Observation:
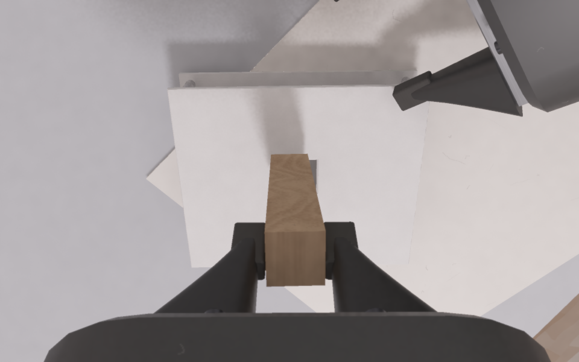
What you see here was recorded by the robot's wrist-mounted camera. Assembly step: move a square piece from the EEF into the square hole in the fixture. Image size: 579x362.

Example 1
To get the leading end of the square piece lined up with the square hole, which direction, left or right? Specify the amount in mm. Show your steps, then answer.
Leading end at (289, 171), square hole at (298, 176)
Gap along the axis ≈ 12.3 mm
Pushed straight in, it lands at (289, 160)
Its miss has a component of 8.7 px left
Scale that way ≈ 1.98 px/mm
Offset = 8.7 / 1.98 = 4.4 mm
Final answer: right, 4.4 mm
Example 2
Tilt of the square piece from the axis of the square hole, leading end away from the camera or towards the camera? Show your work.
If it were straight, the square piece would be seen about 26° from end-on
It's seen about 16° from end-on
Its back end leans 26 - 16 = 10° towards the camera, so its leading end points away from the camera
Final answer: away
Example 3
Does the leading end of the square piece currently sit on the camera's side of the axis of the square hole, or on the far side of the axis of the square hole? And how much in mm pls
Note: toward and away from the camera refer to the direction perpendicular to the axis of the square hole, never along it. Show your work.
Leading end at (289, 171), square hole at (298, 176)
Gap along the axis ≈ 12.3 mm
Pushed straight in, it lands at (289, 160)
Its miss has a component of 16.4 px towards the camera
Scale that way ≈ 1.78 px/mm
Offset = 16.4 / 1.78 = 9.2 mm
Final answer: camera's side, 9.2 mm
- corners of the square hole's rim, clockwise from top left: (280, 160), (316, 160), (316, 192), (281, 192)
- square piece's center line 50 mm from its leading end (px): (292, 208)
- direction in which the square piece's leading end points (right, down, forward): [-0.02, -0.29, 0.96]
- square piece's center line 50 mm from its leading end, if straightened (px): (290, 229)
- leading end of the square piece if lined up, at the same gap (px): (299, 188)
